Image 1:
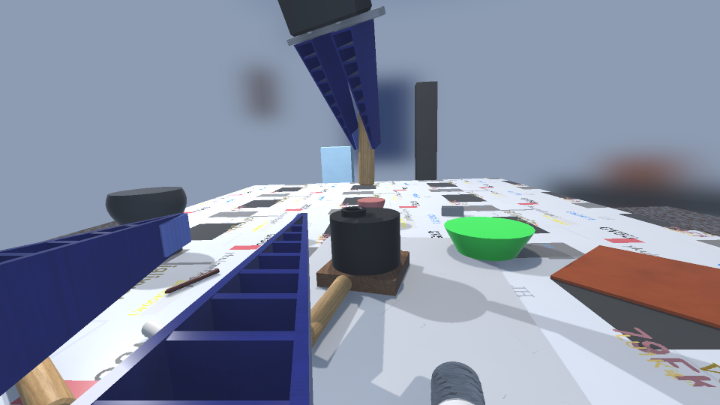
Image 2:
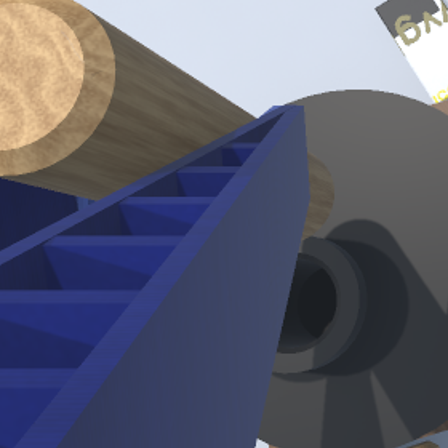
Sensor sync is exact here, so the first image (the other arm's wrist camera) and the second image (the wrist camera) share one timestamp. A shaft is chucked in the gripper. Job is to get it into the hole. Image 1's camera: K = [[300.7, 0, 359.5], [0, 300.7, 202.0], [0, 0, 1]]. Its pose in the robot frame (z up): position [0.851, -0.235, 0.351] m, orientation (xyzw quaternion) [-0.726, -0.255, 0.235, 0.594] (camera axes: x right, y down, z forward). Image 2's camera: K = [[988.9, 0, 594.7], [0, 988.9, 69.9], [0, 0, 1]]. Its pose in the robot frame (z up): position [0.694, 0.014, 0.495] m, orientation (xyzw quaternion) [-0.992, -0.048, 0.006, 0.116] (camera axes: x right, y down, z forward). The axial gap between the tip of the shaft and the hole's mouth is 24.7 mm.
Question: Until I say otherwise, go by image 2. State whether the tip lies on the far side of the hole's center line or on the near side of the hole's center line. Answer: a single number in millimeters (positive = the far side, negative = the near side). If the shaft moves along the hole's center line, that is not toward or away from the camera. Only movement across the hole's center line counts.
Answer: -2.1
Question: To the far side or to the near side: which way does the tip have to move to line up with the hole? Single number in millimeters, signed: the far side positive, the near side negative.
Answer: 2.1
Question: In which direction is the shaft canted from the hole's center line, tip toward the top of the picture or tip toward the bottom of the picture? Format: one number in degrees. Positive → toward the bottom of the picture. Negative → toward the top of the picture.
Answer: 1
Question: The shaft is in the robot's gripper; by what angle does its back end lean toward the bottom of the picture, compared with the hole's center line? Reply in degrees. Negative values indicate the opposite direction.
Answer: -1
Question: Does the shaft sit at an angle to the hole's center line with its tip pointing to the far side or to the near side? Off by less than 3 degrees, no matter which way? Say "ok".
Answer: ok
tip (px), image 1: (366, 184)
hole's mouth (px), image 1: (353, 208)
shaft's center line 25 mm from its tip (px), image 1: (366, 162)
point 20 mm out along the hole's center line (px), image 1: (352, 191)
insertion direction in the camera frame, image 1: [0.04, 0.98, 0.18]
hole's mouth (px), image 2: (291, 302)
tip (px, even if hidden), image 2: (288, 196)
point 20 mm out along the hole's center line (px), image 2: (260, 302)
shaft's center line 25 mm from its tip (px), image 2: (248, 179)
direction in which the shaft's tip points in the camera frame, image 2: [-0.04, 0.24, 0.97]
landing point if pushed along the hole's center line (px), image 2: (323, 209)
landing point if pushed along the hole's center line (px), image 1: (367, 206)
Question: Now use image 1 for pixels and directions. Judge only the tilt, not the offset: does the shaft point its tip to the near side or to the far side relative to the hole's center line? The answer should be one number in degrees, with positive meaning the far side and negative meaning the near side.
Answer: 1
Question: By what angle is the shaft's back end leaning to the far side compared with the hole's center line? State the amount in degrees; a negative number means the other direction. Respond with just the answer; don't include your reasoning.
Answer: -1
